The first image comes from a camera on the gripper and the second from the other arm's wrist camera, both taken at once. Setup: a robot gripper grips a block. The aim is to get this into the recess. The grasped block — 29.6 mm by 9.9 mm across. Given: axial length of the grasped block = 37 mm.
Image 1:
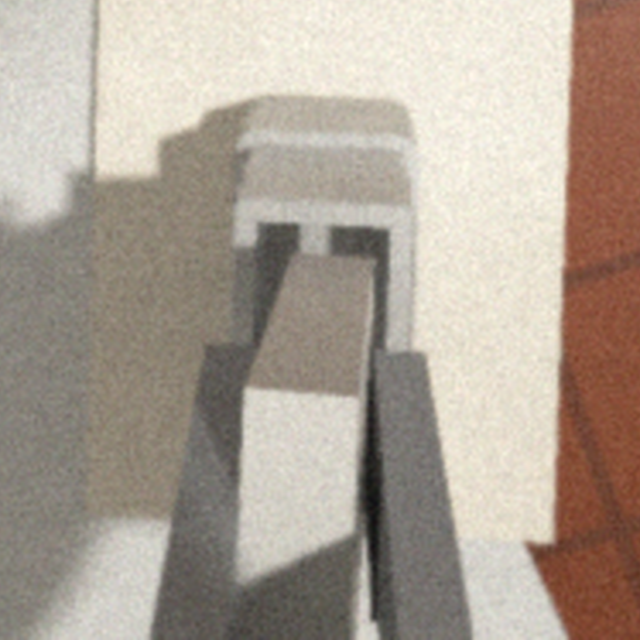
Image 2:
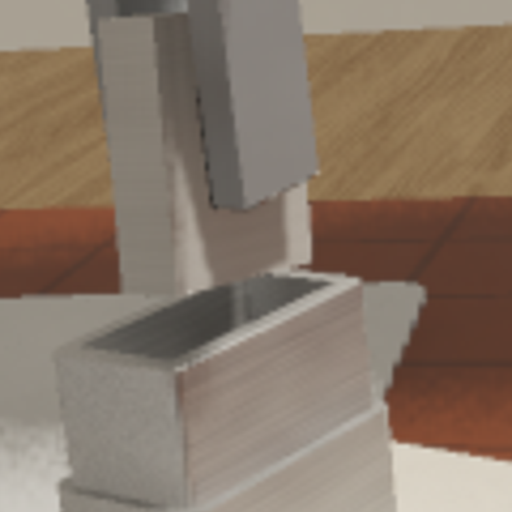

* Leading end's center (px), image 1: (329, 382)
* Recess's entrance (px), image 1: (319, 368)
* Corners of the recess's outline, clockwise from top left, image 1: (256, 221), (391, 227), (381, 516), (247, 508)
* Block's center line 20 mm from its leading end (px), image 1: (313, 470)
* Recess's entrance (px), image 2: (211, 313)
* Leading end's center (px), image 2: (220, 277)
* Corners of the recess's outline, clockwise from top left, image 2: (78, 346), (245, 270), (336, 281), (171, 361)
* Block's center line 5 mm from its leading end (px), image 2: (217, 242)
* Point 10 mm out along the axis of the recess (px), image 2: (203, 244)
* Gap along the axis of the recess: 5.0 mm
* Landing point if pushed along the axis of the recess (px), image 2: (224, 311)
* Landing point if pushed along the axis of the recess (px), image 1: (330, 359)
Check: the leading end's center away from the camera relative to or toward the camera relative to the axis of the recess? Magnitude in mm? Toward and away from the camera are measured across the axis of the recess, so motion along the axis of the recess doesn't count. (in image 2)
0.0 mm
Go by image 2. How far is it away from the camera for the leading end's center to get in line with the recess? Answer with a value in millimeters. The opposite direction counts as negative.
0.0
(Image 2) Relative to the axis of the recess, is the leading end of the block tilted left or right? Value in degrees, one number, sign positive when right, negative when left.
-2
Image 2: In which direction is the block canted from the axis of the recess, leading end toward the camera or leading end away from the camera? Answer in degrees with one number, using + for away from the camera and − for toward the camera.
-8
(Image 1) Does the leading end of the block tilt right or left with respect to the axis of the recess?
Right
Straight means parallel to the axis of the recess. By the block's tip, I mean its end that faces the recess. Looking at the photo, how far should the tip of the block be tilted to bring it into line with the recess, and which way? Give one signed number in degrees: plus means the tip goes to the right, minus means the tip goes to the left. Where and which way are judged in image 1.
-4°
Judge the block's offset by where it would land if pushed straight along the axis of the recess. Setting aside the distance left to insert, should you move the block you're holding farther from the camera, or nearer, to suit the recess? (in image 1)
Farther
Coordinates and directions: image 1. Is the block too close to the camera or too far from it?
Too close
